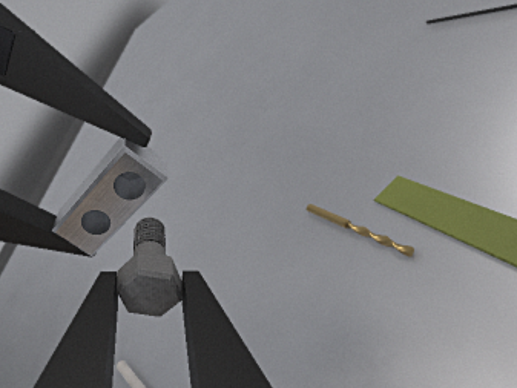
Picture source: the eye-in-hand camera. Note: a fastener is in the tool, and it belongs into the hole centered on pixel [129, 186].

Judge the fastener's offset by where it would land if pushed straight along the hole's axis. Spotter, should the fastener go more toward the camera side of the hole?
Yes

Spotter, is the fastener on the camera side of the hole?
No

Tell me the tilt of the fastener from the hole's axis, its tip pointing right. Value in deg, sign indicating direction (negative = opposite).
0.6
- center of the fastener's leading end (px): x=149, y=229
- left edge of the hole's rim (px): x=113, y=185
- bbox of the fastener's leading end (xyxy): [135, 216, 164, 240]
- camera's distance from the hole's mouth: 15.9 cm
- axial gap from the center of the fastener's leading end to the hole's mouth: 1.87 cm
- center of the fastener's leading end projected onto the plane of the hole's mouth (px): x=149, y=204
